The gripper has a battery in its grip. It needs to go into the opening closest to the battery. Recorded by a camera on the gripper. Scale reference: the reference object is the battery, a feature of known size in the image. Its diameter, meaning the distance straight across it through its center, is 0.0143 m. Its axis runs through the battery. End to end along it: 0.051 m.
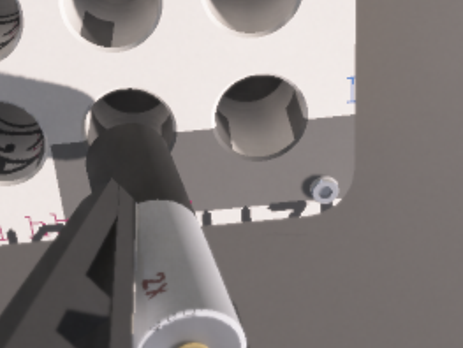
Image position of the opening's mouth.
(129, 131)
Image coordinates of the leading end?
(127, 160)
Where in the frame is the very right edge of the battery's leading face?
(169, 159)
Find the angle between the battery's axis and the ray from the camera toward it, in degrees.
30°
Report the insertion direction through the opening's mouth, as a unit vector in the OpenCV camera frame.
[0.00, -0.54, 0.84]
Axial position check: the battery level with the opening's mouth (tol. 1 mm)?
No
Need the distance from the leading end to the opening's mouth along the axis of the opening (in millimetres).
8.9 mm
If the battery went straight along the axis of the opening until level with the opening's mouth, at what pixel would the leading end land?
(129, 137)
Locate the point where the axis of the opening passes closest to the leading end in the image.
(127, 153)
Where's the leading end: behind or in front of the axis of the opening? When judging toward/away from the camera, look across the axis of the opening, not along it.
Behind
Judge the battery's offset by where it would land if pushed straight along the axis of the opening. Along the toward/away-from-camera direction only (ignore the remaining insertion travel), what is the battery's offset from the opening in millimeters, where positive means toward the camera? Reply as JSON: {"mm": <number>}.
{"mm": -1.2}
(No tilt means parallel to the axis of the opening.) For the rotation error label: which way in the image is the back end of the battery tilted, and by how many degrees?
Right, 11°
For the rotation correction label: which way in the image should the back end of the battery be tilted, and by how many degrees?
Left, 11°
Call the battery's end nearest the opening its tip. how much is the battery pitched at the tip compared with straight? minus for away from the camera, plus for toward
+2°
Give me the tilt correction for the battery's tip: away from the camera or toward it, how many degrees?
Away from the camera, 2°
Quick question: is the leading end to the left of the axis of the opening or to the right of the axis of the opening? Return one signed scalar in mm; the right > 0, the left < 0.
0.1
